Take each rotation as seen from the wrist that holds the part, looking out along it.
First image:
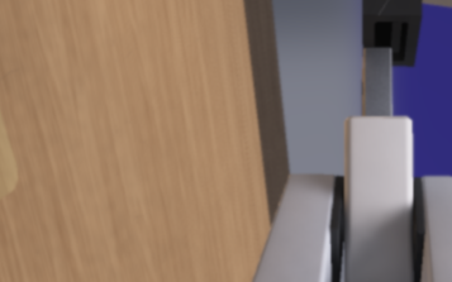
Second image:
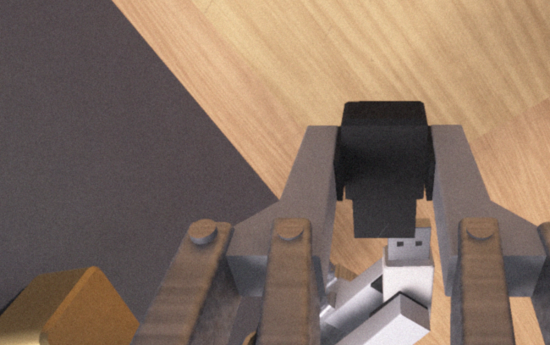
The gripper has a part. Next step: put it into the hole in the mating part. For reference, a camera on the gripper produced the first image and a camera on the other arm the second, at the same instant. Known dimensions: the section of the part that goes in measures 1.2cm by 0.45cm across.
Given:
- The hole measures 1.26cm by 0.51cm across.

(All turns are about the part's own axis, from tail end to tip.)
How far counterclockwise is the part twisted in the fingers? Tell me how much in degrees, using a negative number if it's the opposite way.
-2
